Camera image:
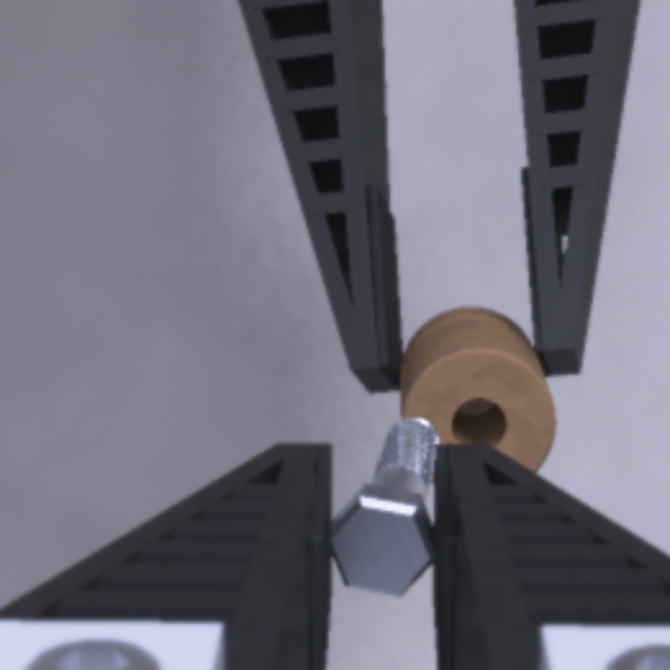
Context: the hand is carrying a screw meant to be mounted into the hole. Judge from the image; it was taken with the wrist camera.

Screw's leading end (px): (413, 442)
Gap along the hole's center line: 24.1 mm
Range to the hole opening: 19.1 cm
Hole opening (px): (479, 425)
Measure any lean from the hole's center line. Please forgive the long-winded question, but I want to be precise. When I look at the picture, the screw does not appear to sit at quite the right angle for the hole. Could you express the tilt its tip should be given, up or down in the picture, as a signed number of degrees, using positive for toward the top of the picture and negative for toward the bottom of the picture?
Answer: -3.7°
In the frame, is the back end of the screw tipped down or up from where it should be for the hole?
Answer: down
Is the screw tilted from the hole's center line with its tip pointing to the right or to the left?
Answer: Right
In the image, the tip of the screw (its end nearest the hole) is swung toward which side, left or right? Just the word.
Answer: right
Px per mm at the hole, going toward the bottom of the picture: 9.2
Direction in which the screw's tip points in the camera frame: [0.14, -0.33, 0.93]
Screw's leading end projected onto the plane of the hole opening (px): (410, 381)
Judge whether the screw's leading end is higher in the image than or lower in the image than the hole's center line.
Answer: Higher
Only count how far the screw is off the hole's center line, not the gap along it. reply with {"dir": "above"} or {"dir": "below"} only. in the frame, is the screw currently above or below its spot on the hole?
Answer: {"dir": "above"}
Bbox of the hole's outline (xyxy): [451, 398, 506, 451]
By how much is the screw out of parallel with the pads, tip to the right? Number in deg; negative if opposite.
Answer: +6.5
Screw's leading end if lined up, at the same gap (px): (491, 491)
